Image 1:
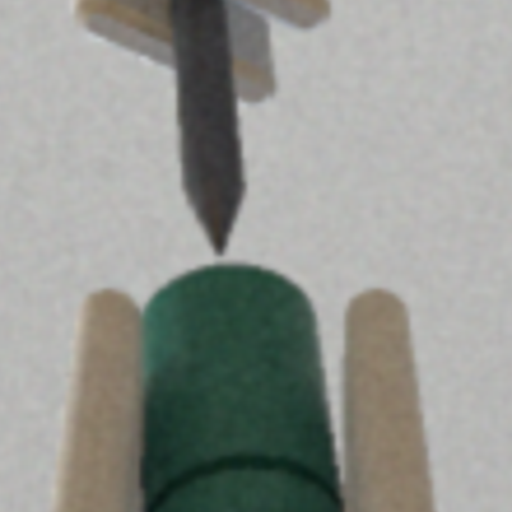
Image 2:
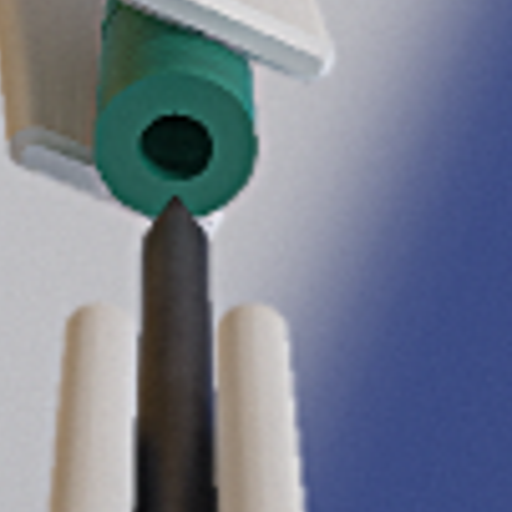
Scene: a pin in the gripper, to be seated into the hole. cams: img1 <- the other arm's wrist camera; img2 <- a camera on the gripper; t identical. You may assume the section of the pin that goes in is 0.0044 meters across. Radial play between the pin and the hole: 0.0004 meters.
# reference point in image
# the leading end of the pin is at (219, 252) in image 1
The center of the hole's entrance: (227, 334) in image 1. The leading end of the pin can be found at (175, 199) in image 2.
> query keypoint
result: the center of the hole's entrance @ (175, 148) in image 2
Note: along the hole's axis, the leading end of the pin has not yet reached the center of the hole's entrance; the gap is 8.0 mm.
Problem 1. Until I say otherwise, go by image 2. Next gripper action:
It's lined up and straight, so guide it straight in.
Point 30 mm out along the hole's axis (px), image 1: (204, 63)
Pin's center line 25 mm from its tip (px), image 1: (201, 41)
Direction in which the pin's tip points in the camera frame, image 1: [0.06, 0.49, -0.87]
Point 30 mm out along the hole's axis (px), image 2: (175, 376)
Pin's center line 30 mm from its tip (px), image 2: (175, 453)
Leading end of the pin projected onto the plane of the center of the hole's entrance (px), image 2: (175, 147)
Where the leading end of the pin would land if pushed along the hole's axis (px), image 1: (226, 333)
